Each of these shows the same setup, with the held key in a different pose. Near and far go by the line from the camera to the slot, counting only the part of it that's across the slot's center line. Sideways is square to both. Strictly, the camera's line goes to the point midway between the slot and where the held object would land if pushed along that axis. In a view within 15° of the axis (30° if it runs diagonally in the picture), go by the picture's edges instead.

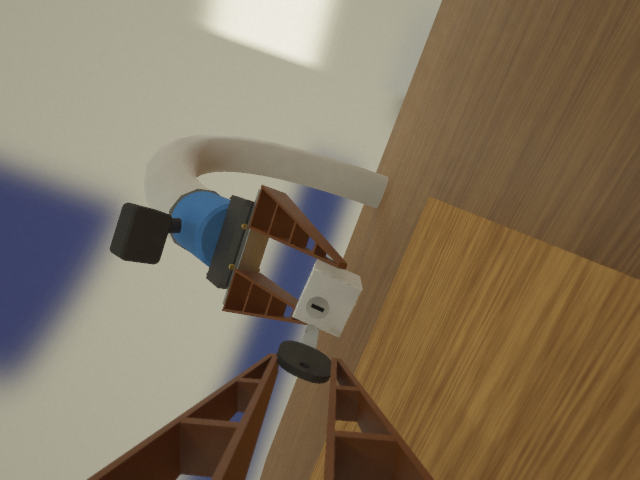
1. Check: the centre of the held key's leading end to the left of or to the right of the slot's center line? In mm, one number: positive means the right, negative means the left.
-0.8

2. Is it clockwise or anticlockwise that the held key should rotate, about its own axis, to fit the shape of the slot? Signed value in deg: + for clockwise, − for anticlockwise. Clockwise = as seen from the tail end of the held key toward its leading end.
2

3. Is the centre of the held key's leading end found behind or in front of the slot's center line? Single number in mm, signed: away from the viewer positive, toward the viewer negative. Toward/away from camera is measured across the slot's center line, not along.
4.7
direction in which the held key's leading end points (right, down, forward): [0.05, -0.10, 0.99]

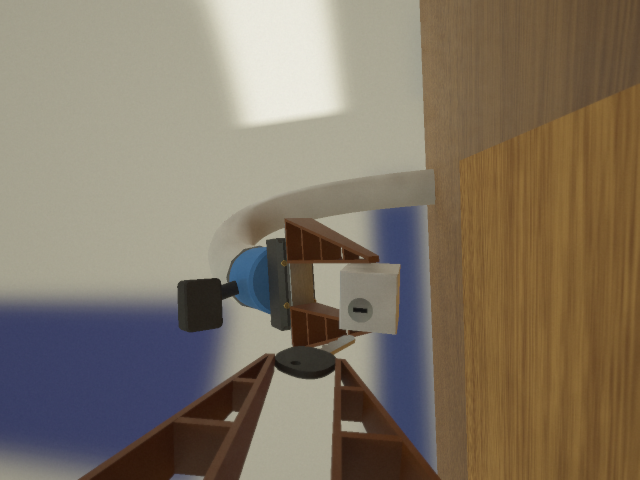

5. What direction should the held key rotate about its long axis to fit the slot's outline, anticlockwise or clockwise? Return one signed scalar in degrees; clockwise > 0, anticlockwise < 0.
-3

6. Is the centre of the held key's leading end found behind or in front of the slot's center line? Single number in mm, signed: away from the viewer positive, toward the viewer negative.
12.0
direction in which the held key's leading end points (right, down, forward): [0.55, 0.00, 0.84]

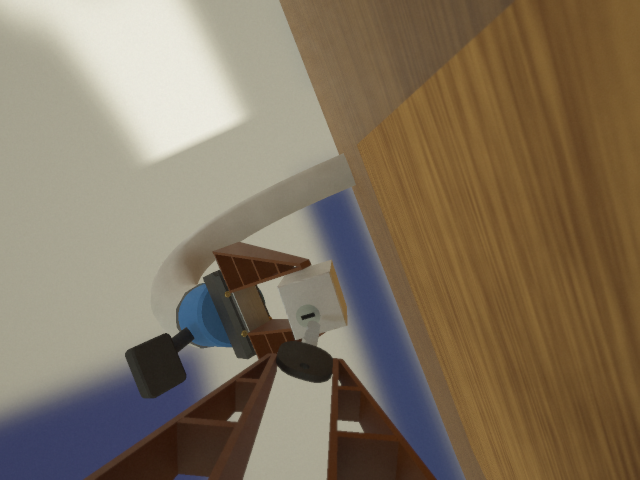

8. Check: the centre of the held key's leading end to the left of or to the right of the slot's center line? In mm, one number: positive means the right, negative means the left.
3.7

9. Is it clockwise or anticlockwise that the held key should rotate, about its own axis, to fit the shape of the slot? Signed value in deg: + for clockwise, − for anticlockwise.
-34

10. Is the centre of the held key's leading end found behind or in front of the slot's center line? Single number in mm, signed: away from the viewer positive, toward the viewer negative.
0.2
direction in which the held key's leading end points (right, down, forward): [0.07, -0.15, 0.99]

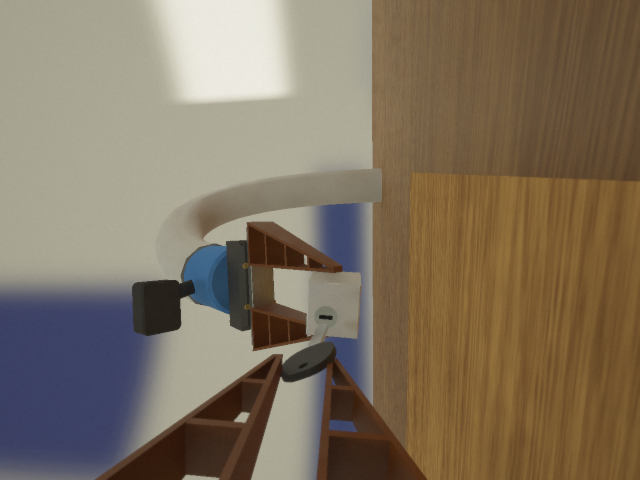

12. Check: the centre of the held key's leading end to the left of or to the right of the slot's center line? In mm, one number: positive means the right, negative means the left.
-0.7

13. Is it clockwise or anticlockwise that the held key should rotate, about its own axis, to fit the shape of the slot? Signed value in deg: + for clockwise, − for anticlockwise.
27

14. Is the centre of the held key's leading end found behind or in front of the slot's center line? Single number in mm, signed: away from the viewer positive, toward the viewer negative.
-1.0
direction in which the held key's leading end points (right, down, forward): [0.15, -0.11, 0.98]
